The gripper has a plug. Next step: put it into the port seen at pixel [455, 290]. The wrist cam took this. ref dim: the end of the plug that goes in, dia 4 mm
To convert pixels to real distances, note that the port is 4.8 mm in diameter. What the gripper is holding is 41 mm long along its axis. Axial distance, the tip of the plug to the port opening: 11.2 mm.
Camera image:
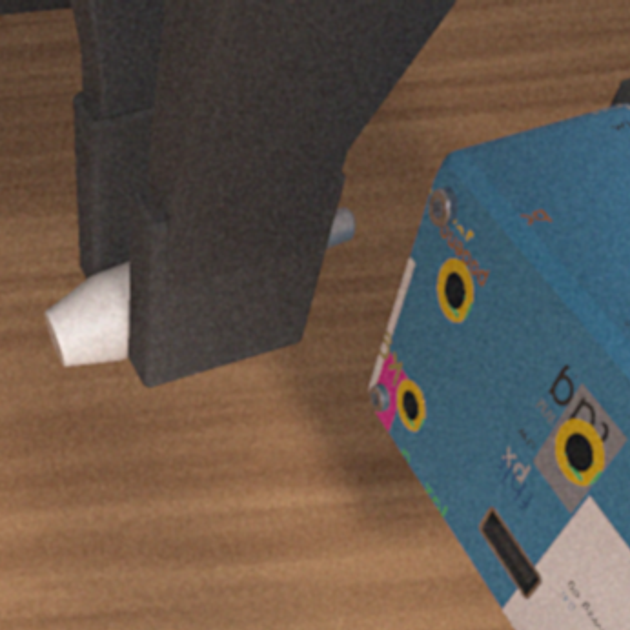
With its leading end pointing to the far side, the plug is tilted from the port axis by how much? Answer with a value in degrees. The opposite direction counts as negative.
-2.0
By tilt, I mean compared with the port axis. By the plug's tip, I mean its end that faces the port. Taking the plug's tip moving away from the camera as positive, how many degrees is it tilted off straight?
-2.0°
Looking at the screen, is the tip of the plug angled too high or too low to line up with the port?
Too high
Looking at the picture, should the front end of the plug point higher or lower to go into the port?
lower
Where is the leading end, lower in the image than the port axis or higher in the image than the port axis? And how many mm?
higher, 12 mm
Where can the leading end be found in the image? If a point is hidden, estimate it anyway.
x=350, y=222
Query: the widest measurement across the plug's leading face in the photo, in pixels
23 px
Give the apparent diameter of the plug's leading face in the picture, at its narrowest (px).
10 px
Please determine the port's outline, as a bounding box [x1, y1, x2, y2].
[444, 271, 466, 309]
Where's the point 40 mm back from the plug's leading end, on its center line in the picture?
x=63, y=335
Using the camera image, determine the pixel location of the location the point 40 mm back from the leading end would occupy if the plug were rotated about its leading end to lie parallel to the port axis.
x=55, y=306
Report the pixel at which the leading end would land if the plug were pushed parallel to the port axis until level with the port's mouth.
x=429, y=199
